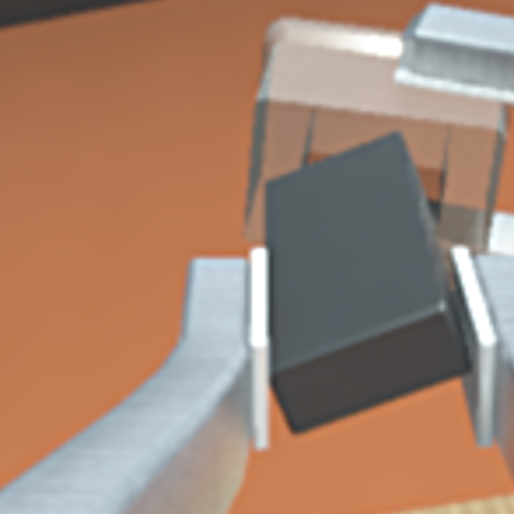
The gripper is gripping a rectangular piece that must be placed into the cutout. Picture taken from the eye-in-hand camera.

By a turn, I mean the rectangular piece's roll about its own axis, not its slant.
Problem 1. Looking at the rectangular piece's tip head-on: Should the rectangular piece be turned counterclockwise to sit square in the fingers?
Yes
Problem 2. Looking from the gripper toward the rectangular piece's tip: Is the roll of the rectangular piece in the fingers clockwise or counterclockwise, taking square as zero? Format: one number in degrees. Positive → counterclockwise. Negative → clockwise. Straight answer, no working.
22
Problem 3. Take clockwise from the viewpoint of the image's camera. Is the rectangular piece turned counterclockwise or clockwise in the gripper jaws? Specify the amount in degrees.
Counterclockwise, 22°
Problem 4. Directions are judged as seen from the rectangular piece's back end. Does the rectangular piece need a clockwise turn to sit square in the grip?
Yes
